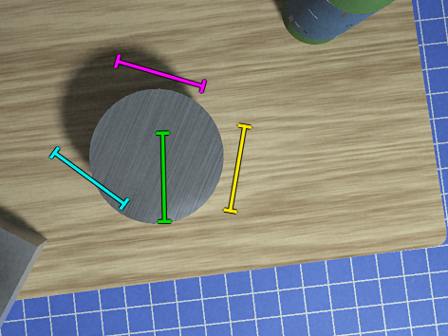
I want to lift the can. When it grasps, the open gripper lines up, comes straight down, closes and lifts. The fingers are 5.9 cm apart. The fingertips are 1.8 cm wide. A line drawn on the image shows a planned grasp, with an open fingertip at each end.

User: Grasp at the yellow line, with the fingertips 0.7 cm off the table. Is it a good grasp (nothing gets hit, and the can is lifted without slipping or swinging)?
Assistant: No
